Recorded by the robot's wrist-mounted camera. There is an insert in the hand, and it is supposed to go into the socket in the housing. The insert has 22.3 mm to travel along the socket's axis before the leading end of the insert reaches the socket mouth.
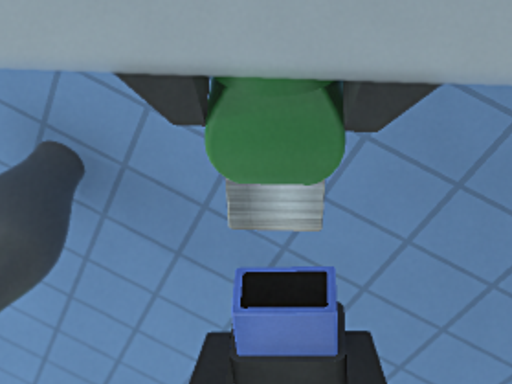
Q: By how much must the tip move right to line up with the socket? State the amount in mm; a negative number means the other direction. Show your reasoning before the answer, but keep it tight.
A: Tip at (275, 211), socket at (284, 289)
Gap along the axis ≈ 22.3 mm
Pushed straight in, it lands at (283, 297)
Its miss has a component of 1.4 px left
Scale that way ≈ 5.14 px/mm
Offset = 1.4 / 5.14 = 0.3 mm
=> 0.3
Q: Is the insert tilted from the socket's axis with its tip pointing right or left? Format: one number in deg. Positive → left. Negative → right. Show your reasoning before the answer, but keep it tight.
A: Tip at (275, 211)
20 mm back along its center line: (275, 131)
If it were straight, that would be at (267, 120)
The difference has a component of 7.0 px right
At about 6.18 px/mm, that's 7.0 / 6.18 = 1.1 mm
Its tail end leans asin(1.1 / 20) = 3° that way, so its tip points left
=> 3
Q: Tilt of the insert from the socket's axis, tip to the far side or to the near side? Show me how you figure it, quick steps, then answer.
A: If it were straight, the insert would be seen about 48° from end-on
It's seen about 40° from end-on
Its tail end leans 48 - 40 = 8° to the near side, so its tip points to the far side
=> far side
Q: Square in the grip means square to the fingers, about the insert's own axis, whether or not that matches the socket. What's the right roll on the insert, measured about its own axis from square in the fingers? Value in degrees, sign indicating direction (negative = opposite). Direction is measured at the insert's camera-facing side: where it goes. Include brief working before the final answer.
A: Across its tip, its midline runs from (232, 210) to (319, 212)
Square in the fingers, that would run from (232, 210) to (319, 212)
So it's rolled about 0°
=> 0
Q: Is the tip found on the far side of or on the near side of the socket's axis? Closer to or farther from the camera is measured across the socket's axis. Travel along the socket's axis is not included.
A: near side
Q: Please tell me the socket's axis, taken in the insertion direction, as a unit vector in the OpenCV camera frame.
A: [0.10, 0.79, 0.60]
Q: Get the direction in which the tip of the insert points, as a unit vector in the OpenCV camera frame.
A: [0.04, 0.69, 0.72]
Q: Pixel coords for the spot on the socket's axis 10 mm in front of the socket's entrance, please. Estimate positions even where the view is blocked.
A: (281, 252)
